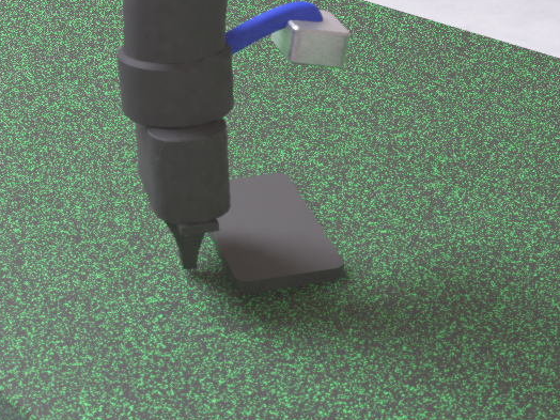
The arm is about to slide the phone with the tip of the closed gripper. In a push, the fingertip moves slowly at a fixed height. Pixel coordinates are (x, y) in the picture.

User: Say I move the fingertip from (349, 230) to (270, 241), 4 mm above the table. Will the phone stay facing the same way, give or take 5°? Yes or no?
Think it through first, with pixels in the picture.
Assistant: In the picture, it goes mostly left.
The center of mass is at (263, 228).
The push's line passes below the center of mass.
Pushing left, below the center of mass, turns it clockwise.
Answer: No
